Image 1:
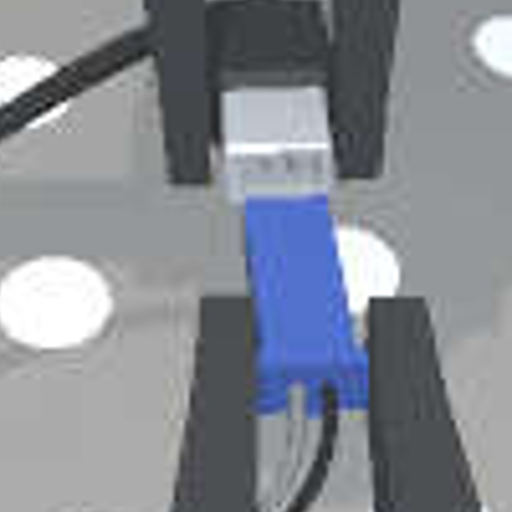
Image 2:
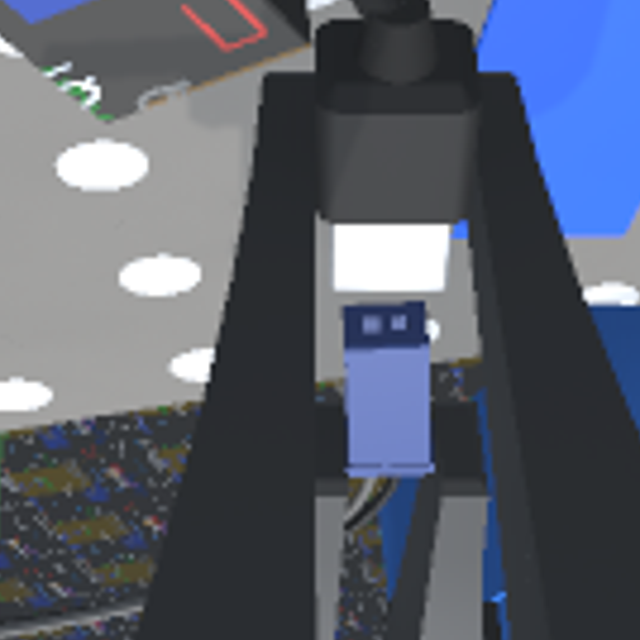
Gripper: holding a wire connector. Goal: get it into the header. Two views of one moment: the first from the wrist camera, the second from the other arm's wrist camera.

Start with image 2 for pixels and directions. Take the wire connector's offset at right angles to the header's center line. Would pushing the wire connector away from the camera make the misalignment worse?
No
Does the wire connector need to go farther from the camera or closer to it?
Farther from the camera, by 2.0 mm.
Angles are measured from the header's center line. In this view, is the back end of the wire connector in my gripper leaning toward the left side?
No
